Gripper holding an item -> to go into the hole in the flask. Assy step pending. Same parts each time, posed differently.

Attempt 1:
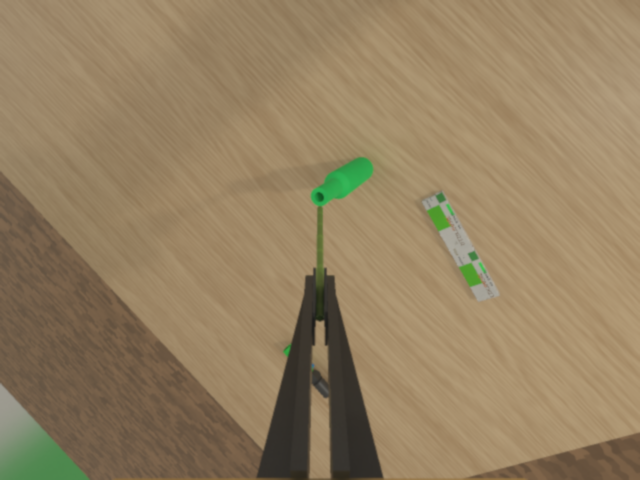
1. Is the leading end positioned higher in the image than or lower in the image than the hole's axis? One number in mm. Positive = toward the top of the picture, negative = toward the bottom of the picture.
-4.9
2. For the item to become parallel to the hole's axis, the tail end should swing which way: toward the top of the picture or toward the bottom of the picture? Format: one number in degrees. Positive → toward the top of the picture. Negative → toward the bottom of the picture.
+8
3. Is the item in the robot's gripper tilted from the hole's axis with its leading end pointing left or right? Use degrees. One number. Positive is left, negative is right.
+24
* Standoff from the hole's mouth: 10.8 mm

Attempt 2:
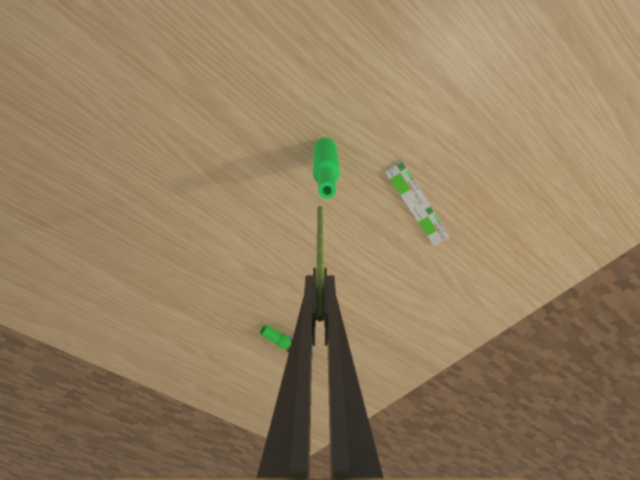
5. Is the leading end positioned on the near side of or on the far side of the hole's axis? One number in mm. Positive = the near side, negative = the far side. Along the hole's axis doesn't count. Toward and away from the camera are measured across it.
-2.6
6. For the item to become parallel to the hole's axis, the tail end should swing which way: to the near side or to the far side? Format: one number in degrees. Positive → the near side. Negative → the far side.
0
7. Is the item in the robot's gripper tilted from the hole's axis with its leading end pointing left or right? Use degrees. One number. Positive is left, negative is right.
0
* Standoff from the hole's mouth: 25.3 mm

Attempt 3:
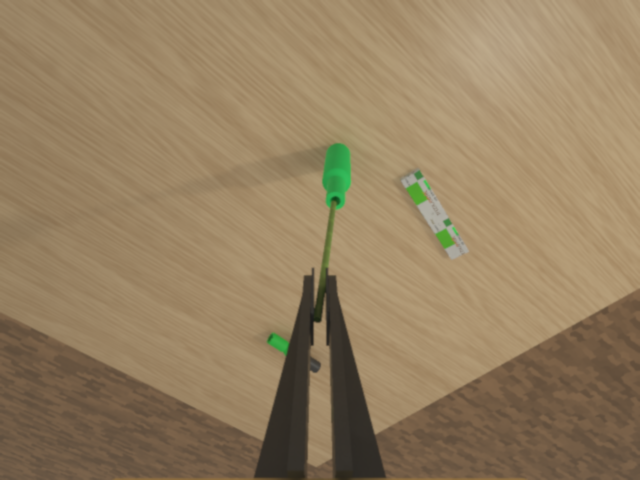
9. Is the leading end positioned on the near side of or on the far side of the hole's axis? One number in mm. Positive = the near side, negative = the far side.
+0.7
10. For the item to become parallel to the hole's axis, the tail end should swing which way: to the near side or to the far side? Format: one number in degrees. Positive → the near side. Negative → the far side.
+3
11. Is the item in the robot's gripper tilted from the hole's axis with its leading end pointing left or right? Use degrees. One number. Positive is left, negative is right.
-2
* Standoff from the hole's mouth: 5.9 mm

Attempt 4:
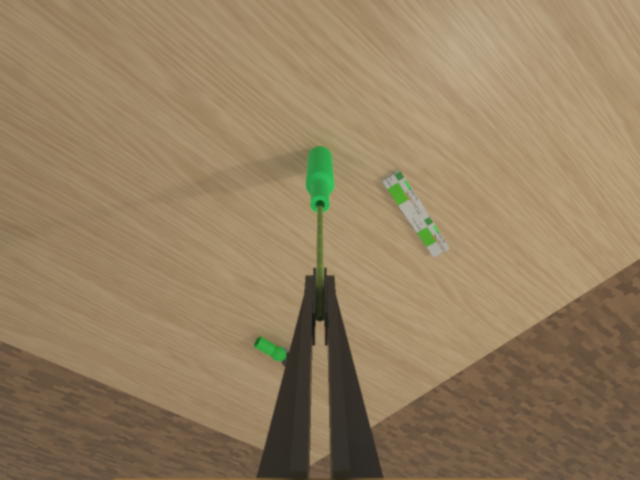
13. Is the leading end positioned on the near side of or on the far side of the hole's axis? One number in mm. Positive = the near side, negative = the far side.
0.0
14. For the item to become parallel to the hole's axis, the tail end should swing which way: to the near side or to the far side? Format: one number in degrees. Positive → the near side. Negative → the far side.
0
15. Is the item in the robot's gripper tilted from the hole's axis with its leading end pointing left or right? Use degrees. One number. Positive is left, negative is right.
0
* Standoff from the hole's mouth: 6.1 mm

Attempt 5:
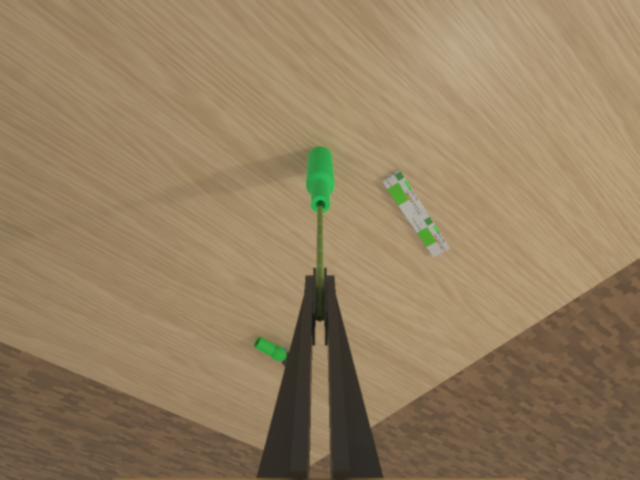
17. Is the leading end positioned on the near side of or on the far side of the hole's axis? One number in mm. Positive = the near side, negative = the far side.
+0.2
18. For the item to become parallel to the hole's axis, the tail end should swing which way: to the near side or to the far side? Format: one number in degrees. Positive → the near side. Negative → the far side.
0
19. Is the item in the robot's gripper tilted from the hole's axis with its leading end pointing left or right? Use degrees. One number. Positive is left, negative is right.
0
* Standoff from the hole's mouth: 6.2 mm

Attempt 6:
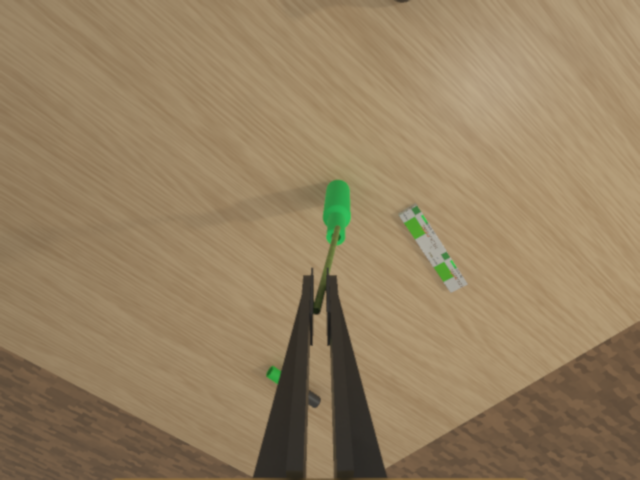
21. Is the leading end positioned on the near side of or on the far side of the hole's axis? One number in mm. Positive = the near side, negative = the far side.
+8.2
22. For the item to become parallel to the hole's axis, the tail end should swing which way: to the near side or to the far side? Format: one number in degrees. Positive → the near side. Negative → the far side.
-5
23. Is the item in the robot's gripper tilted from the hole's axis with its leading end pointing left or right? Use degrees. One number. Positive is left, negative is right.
-4
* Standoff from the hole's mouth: 0.4 mm

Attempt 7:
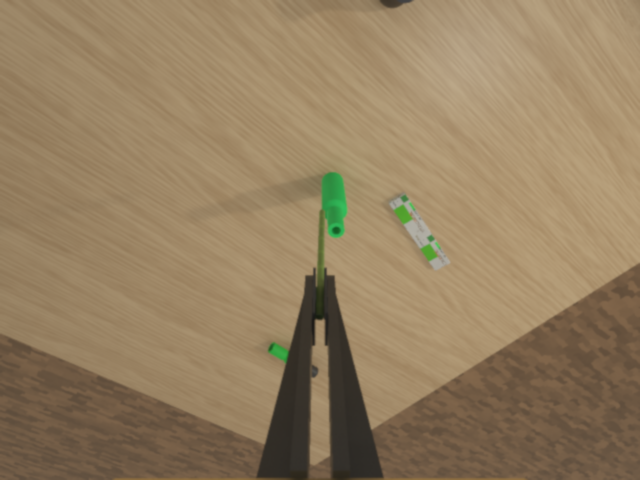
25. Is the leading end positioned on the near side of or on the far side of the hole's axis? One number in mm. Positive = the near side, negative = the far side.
+32.6
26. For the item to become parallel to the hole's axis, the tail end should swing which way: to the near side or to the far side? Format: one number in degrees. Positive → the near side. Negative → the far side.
-2
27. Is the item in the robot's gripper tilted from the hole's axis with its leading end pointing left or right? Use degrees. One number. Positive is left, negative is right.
-1
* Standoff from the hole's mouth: 26.9 mm

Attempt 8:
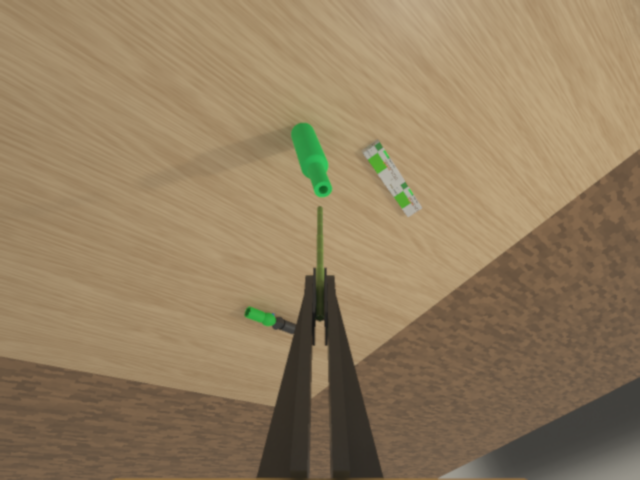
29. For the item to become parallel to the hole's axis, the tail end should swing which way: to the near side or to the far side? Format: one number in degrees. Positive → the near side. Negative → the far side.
-11
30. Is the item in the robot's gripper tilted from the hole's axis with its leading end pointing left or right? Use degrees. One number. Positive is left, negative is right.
-8
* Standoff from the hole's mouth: 23.9 mm
